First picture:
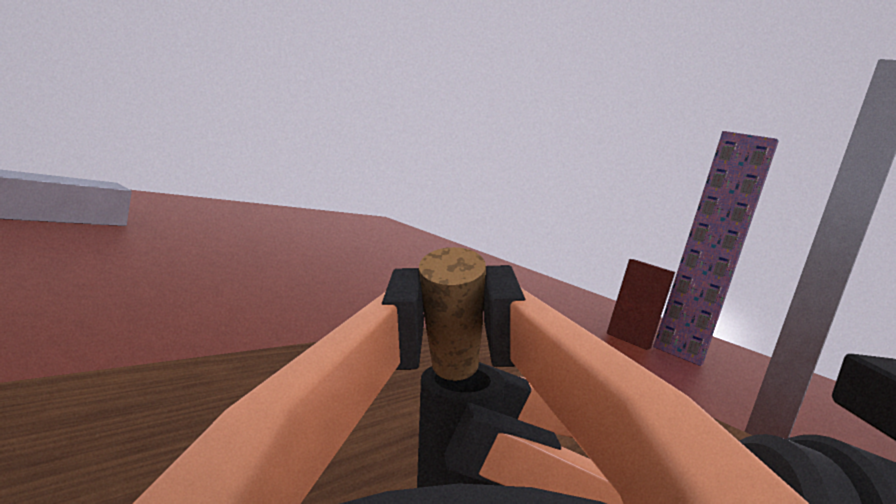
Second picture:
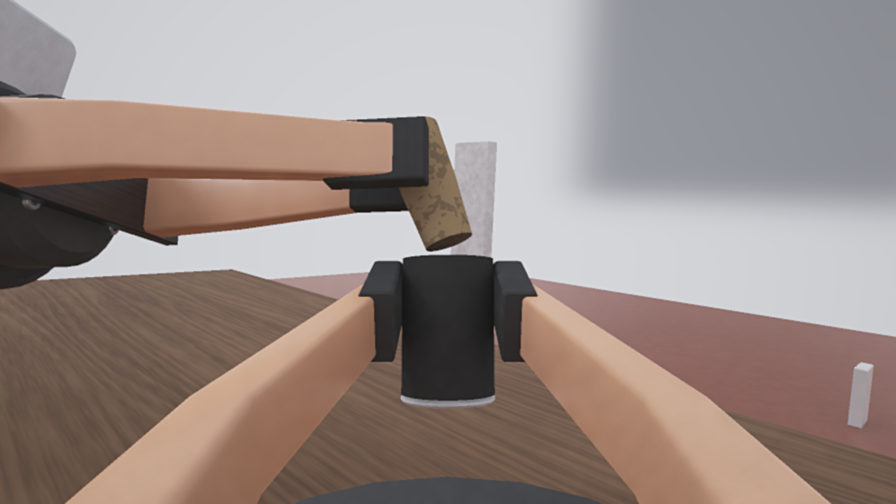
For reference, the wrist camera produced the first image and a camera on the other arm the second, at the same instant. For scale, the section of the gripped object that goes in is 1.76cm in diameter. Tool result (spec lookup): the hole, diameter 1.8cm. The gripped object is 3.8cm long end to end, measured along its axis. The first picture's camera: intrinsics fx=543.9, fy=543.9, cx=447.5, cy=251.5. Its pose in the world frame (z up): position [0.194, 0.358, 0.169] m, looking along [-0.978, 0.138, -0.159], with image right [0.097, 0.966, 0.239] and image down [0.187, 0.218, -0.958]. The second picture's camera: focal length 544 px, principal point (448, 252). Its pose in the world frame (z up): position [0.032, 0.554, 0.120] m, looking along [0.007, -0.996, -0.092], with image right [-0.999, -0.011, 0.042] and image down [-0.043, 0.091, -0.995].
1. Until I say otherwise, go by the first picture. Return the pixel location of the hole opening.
(462, 379)

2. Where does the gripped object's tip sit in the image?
(455, 363)

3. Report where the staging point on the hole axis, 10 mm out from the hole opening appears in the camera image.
(464, 349)

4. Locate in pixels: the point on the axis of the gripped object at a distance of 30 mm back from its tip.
(452, 286)

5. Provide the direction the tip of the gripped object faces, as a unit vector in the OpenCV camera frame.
[0.03, 0.84, 0.54]

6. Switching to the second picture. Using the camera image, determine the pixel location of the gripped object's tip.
(449, 242)

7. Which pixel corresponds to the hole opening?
(447, 259)

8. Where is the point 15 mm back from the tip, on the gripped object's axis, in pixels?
(432, 197)

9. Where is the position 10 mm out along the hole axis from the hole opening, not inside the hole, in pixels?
(447, 225)

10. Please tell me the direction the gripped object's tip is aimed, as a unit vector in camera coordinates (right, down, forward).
[0.33, 0.92, -0.21]

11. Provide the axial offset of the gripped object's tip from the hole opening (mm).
5 mm

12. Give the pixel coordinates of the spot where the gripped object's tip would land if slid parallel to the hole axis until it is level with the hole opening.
(449, 259)

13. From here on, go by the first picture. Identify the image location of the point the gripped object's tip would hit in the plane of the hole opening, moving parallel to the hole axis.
(454, 378)

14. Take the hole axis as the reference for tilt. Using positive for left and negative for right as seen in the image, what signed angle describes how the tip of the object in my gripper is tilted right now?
-3°

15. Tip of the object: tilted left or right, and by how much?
Right by 3°

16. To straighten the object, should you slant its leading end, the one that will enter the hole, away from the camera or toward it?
toward

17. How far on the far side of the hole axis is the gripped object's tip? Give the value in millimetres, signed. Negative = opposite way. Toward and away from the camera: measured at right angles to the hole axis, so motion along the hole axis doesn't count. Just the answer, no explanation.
0

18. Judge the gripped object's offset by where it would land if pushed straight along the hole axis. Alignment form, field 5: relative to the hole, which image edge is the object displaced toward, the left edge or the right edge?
Left edge

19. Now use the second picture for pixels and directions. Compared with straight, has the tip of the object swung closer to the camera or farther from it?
closer

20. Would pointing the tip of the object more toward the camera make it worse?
Yes
